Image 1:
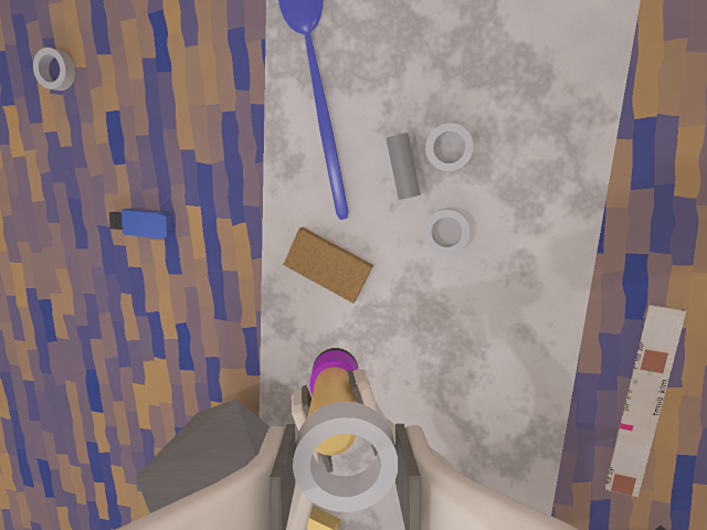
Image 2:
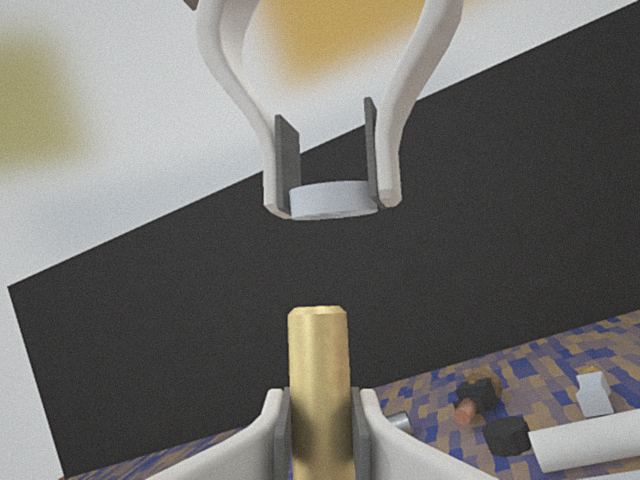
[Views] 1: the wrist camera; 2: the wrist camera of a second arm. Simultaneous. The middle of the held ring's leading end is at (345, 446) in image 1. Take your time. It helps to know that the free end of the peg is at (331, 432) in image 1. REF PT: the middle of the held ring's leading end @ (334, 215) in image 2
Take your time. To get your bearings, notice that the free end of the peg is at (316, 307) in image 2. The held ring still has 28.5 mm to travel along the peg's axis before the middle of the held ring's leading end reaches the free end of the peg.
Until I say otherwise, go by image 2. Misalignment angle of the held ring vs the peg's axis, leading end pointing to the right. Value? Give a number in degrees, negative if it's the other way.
2
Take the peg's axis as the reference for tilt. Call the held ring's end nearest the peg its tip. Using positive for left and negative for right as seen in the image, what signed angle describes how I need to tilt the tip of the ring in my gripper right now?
2°
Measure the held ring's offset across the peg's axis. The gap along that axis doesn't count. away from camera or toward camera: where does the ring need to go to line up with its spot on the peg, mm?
toward camera, 5.4 mm
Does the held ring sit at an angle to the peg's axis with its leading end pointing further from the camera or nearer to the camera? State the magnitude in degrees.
Further, 9 deg
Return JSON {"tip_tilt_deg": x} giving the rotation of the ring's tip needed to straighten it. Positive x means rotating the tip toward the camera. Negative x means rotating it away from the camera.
{"tip_tilt_deg": 9}
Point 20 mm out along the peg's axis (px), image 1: (329, 458)
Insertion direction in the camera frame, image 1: [-0.01, -0.05, 1.00]
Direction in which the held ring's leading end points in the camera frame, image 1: [-0.02, -0.20, 0.98]
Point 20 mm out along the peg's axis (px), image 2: (314, 240)
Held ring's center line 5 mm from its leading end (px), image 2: (333, 199)
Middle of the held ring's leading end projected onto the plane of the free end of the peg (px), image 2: (338, 306)
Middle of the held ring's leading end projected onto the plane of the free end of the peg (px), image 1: (345, 411)
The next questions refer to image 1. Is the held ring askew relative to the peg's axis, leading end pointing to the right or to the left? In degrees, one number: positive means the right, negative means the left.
-1
